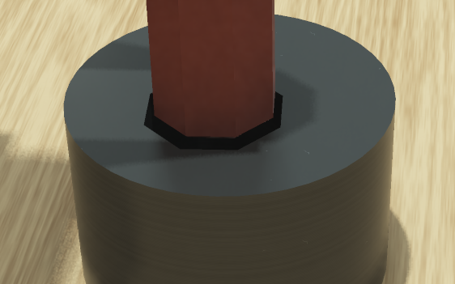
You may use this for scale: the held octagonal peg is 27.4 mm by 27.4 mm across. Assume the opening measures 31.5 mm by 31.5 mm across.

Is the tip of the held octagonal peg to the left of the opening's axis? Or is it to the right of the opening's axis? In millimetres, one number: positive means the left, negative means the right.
-0.4

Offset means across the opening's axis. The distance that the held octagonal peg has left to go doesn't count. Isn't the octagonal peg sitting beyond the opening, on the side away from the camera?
Yes

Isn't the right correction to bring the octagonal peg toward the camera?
Yes

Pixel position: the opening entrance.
(214, 110)

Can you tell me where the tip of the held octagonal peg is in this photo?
(215, 107)

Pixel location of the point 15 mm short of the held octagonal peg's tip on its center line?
(213, 51)

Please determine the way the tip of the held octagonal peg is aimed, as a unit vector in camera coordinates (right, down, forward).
[0.02, 0.77, 0.63]

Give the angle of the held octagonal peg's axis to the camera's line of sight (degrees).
56

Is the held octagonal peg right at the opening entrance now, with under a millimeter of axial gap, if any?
Yes

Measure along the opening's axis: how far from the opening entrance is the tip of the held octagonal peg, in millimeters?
0.2 mm

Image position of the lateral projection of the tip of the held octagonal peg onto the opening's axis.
(214, 109)

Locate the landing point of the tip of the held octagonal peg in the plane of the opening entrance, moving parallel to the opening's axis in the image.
(215, 107)
